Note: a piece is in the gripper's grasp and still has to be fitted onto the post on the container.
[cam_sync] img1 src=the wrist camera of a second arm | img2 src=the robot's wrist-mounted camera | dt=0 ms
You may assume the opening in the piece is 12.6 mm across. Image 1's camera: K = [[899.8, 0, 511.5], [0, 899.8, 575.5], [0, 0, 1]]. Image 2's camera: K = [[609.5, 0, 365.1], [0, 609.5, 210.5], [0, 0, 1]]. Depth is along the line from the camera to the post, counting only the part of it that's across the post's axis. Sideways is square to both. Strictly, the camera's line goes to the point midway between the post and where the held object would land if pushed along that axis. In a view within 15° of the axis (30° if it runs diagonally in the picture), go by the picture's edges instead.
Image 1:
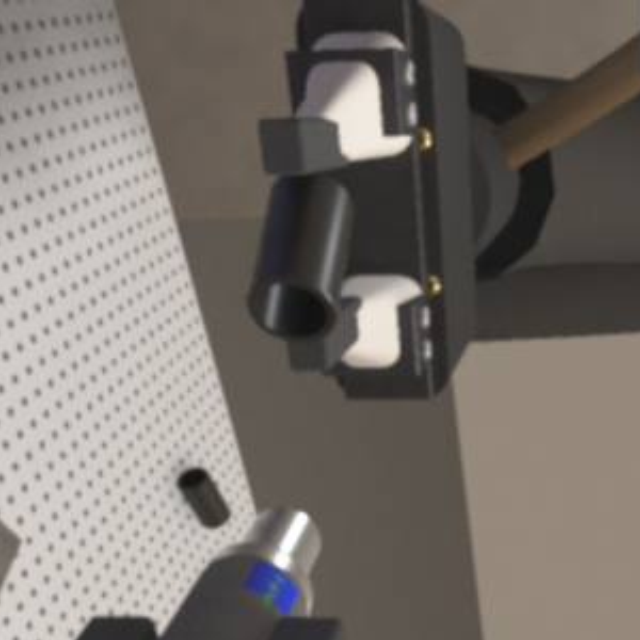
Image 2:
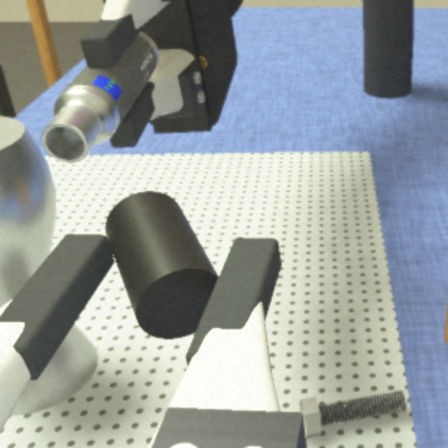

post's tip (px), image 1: [286, 537]
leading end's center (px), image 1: [292, 311]
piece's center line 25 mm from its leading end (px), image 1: [309, 217]
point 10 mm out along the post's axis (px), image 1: [302, 507]
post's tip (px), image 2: [65, 143]
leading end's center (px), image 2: [145, 223]
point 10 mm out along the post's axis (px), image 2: [50, 163]
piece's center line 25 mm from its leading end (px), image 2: [177, 293]
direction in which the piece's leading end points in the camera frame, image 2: [-0.49, -0.51, 0.71]
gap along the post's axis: 32 mm
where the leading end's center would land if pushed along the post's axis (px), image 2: [176, 150]
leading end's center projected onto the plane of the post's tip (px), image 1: [232, 379]
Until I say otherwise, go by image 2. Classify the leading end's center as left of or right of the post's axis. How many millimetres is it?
right, 24 mm
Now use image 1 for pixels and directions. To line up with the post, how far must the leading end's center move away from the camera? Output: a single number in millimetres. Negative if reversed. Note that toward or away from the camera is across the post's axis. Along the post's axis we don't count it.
+19
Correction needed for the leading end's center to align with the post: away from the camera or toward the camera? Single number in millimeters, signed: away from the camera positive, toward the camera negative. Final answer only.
+19
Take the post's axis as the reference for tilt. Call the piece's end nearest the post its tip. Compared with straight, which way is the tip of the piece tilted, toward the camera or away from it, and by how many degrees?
Away from the camera, 20°
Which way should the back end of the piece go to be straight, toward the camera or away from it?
Away from the camera, by 20°.
